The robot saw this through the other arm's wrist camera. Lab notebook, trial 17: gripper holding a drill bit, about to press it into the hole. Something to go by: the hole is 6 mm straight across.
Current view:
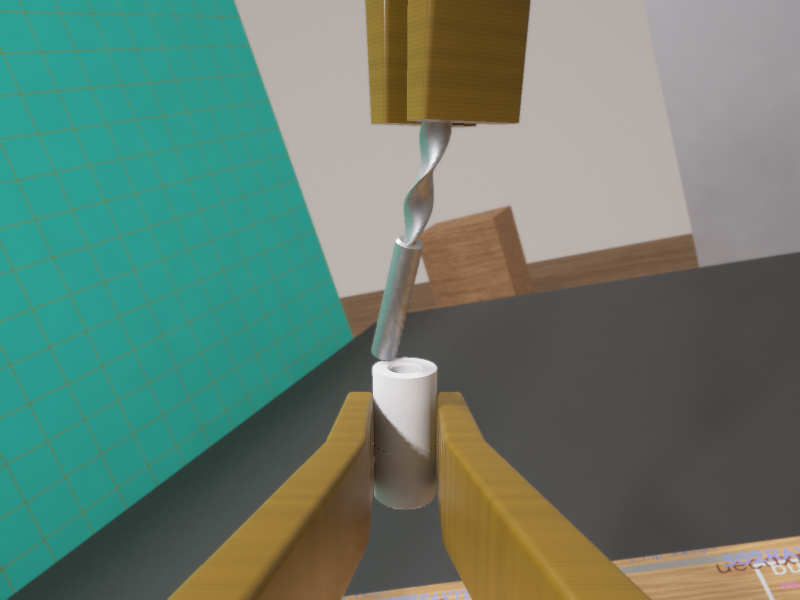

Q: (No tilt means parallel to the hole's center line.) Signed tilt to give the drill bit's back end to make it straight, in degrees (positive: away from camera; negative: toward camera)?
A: +17°
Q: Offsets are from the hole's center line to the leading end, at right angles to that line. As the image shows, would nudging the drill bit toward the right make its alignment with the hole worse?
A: No
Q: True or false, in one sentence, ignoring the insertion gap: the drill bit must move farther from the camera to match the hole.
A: False, it must not move farther from the camera.
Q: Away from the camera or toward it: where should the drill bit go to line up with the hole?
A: Toward it
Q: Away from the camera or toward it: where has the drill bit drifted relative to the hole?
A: Away from it
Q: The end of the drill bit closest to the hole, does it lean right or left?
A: It leans left.
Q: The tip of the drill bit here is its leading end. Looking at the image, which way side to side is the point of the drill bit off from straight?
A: Left
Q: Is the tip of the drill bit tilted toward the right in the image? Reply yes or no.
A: no
